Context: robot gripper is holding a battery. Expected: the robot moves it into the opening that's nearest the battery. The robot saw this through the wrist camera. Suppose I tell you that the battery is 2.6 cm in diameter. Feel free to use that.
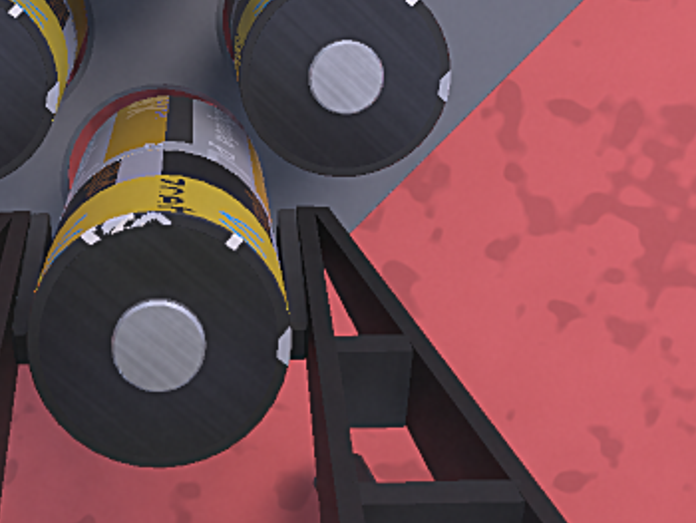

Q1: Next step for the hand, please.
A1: Swing the battery's rear end 3° farther from the camera, pivoting on its leading end. Move the battery 1.5 mm left and 3.5 mm farther from the camera. Then guide it straight in.
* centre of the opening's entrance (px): (160, 180)
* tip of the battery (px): (170, 186)
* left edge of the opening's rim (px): (67, 176)
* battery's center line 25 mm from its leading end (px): (165, 250)
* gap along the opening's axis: 11.7 mm
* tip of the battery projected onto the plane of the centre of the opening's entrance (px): (171, 158)
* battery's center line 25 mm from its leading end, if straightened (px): (167, 261)
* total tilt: 3°
